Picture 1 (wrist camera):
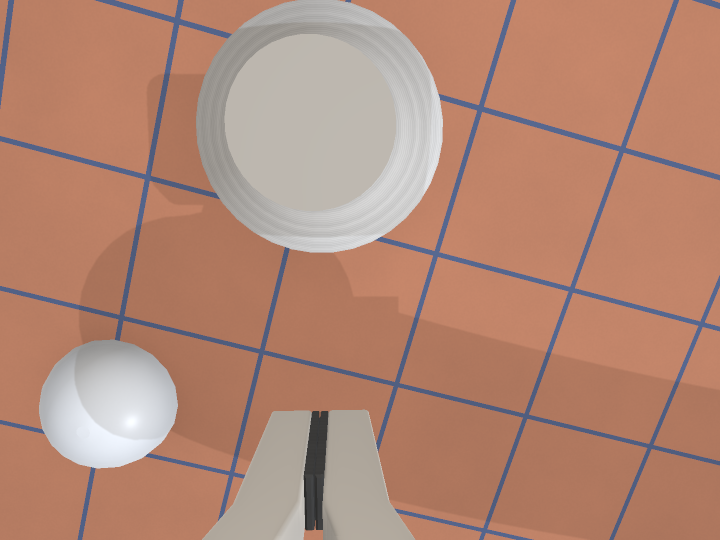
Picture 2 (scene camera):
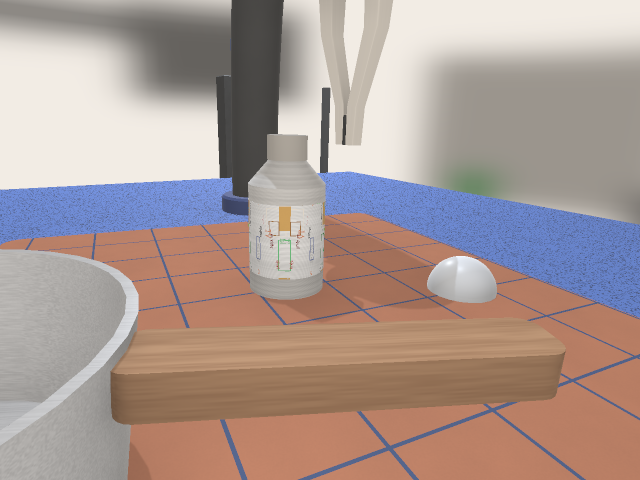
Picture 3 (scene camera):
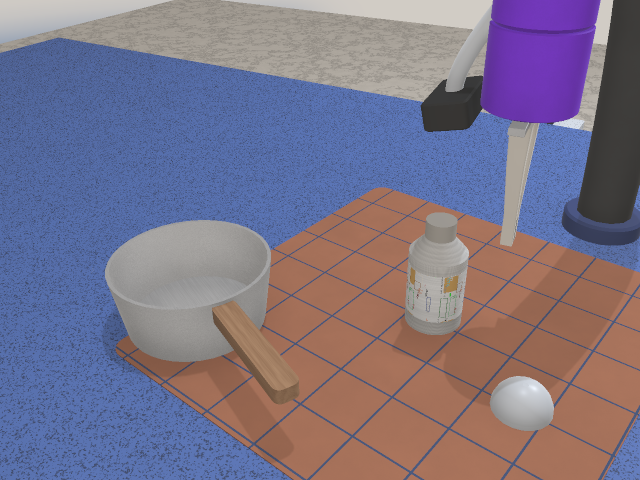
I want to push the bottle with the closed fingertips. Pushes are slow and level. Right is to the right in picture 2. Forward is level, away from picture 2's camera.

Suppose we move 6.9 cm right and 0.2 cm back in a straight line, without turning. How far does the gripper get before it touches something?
All the way
